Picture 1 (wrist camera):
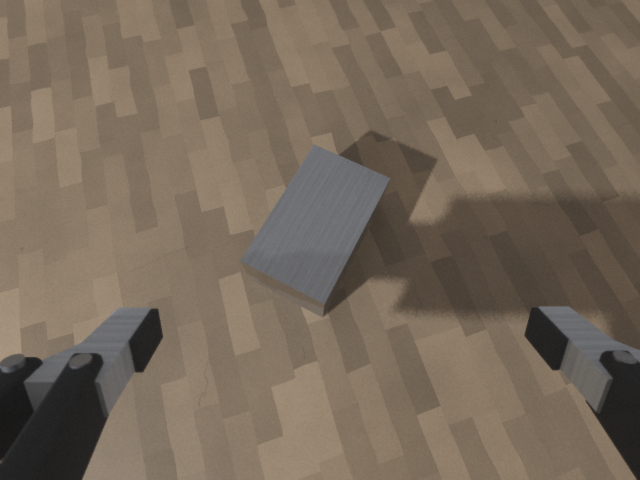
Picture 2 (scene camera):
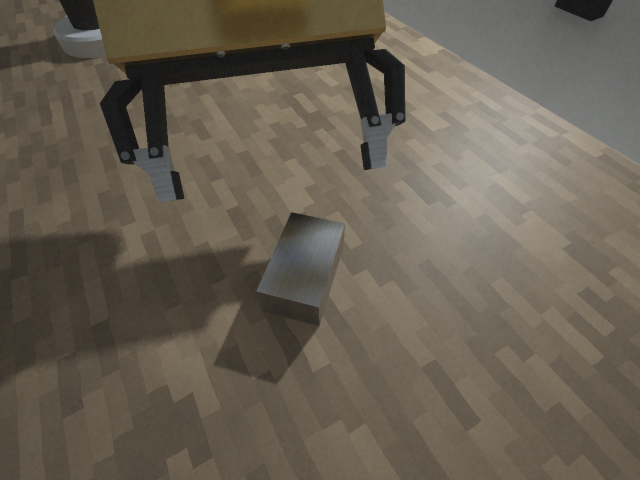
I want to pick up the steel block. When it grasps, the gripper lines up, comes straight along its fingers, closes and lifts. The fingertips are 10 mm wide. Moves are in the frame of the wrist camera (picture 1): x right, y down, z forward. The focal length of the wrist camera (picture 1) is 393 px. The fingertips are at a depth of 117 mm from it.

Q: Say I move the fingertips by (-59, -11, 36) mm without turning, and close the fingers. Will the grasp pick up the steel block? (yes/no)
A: no
